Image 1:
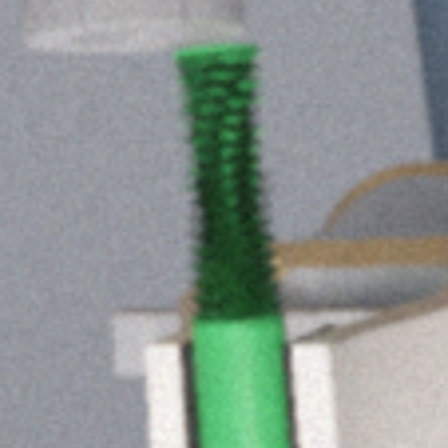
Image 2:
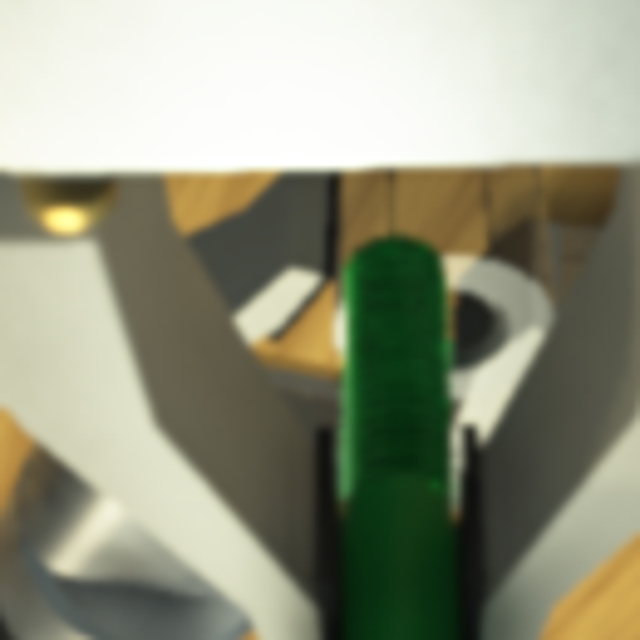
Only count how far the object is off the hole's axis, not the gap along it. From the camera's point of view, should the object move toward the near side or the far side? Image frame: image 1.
Toward the near side.
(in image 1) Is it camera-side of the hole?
No.
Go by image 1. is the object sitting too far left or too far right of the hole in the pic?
too far right
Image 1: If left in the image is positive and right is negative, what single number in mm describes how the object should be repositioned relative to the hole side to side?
+10.2 mm
